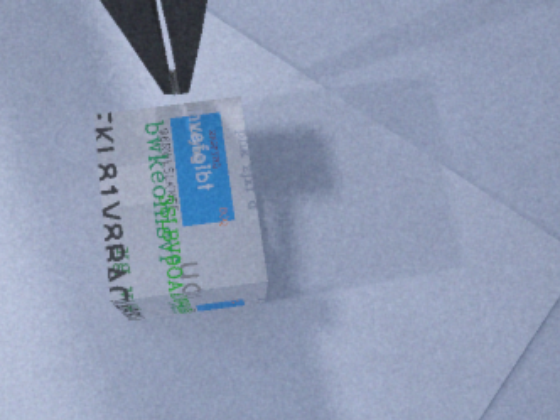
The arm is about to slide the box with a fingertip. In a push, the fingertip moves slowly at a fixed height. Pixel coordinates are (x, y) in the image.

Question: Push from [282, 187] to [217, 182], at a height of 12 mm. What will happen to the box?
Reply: It slides, and turns counterclockwise by about 20° (seen from above).
